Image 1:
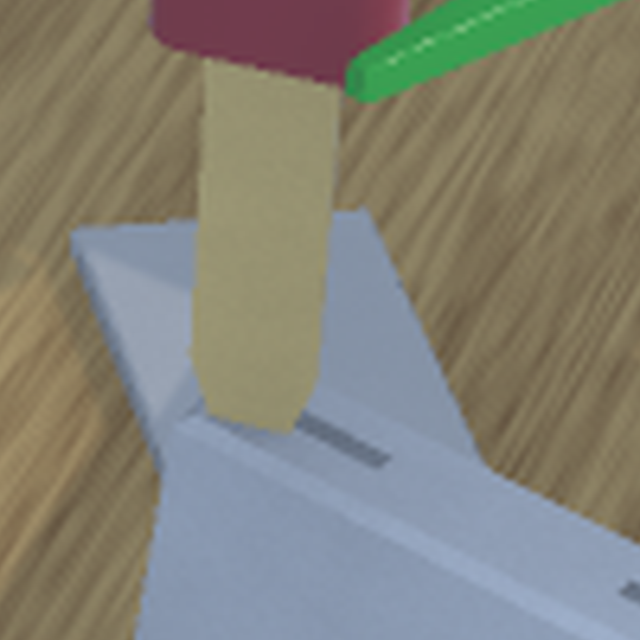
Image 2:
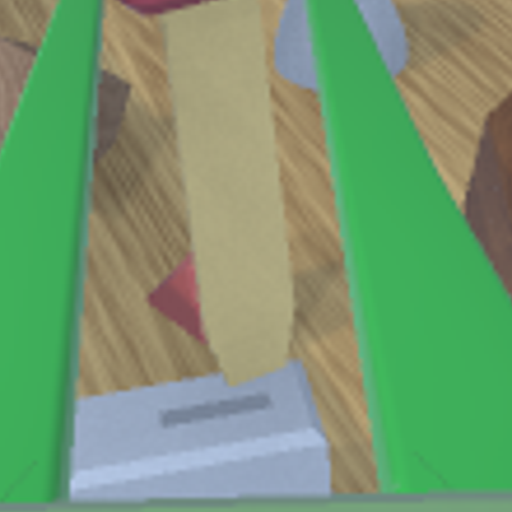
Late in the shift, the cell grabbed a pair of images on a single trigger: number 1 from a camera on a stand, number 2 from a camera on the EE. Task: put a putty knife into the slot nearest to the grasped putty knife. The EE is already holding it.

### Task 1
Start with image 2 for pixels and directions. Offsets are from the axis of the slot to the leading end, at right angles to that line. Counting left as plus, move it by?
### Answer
5.4 mm
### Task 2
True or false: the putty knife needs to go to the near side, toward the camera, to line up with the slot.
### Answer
True
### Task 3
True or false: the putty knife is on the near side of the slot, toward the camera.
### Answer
False
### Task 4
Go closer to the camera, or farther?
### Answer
Closer.
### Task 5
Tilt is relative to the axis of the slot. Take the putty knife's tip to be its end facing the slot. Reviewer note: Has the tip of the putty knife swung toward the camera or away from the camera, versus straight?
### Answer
The tip has swung 10.7° toward the camera.
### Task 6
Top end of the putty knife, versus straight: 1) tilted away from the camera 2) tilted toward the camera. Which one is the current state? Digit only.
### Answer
1
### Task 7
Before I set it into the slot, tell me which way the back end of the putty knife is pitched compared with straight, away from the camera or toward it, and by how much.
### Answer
Away from the camera by 10.7°
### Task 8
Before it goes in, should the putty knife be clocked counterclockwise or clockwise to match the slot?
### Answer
clockwise
